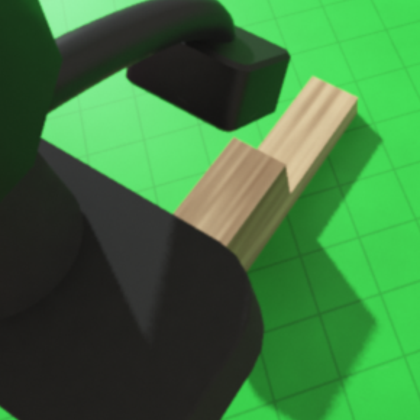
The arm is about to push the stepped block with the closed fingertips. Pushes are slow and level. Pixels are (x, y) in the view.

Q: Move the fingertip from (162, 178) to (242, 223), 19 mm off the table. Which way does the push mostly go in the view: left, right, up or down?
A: right

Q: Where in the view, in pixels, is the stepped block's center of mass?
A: (254, 192)

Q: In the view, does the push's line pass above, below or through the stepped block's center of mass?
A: Below it

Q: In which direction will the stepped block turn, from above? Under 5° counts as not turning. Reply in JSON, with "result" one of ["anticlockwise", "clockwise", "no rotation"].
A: {"result": "anticlockwise"}
